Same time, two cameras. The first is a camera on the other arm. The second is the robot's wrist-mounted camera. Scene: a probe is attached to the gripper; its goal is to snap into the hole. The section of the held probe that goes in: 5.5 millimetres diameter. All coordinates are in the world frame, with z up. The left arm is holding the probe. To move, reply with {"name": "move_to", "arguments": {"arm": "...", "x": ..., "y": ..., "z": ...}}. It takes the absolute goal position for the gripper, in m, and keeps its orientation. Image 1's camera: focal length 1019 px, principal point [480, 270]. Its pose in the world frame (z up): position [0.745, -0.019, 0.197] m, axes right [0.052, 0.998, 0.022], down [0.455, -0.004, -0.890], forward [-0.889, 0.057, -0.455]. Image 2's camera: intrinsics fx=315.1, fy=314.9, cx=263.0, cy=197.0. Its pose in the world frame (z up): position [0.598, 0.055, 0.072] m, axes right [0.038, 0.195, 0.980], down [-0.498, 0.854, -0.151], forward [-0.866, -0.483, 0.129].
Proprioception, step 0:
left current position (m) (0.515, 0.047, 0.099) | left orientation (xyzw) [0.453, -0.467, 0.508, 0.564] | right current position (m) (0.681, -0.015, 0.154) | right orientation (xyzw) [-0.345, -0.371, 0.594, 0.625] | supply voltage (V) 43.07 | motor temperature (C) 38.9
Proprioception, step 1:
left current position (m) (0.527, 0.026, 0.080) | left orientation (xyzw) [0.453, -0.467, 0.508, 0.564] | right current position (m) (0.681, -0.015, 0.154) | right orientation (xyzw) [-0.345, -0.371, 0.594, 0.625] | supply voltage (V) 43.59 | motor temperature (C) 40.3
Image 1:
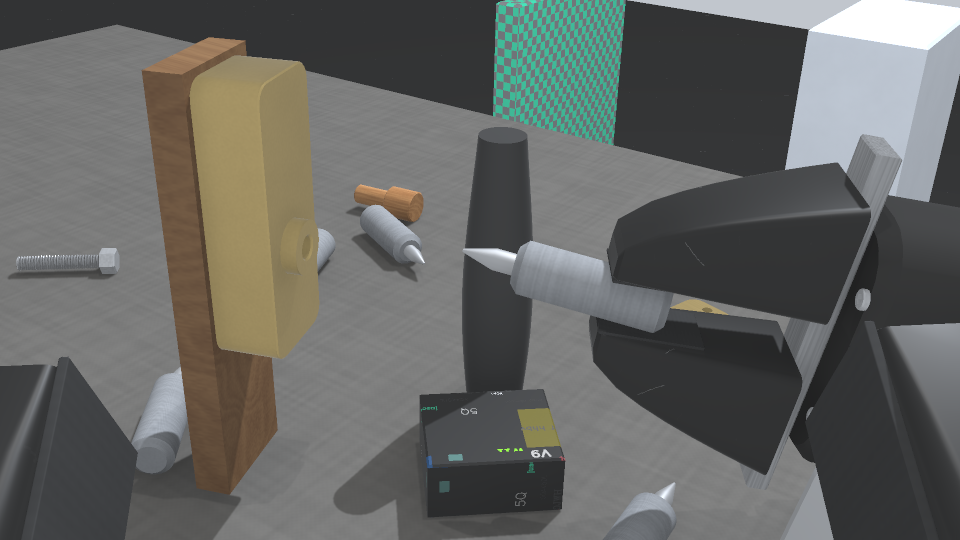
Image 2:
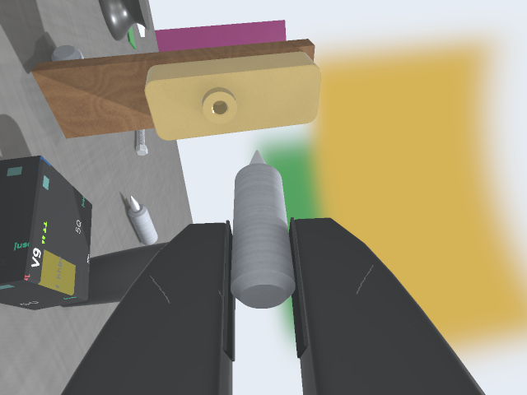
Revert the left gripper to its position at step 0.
{"name": "move_to", "arguments": {"arm": "left", "x": 0.515, "y": 0.047, "z": 0.099}}

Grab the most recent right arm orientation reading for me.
[-0.345, -0.371, 0.594, 0.625]
